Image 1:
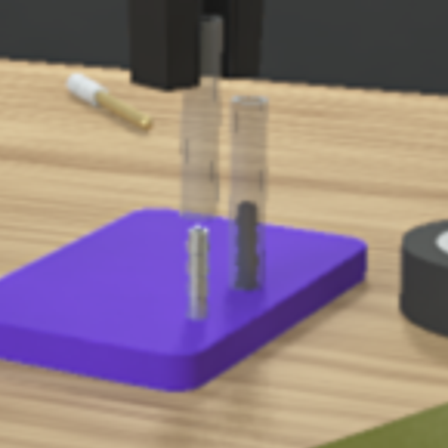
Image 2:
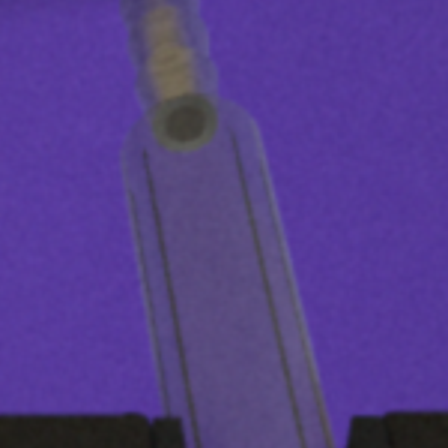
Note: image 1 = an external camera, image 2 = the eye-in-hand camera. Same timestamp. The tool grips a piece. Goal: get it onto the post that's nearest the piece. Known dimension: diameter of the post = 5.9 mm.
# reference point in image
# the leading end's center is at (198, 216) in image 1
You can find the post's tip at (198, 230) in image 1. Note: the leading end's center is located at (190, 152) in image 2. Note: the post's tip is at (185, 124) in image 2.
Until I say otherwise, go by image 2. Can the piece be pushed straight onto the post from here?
Yes. It's lined up and straight, so slide it straight on.
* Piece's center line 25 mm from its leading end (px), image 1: (200, 119)
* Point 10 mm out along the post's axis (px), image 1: (199, 191)
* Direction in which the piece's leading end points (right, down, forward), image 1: [0.01, 0.98, 0.21]
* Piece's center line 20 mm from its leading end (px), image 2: (225, 325)
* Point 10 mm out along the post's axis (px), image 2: (202, 204)
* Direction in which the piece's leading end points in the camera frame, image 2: [0.03, -0.66, 0.75]
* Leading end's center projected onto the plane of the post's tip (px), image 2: (184, 124)
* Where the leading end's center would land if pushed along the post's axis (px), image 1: (198, 230)
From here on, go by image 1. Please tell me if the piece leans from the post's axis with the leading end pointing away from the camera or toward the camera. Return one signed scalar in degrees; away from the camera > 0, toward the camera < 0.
-0.3
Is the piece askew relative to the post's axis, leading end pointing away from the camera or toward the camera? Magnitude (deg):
0.3° toward
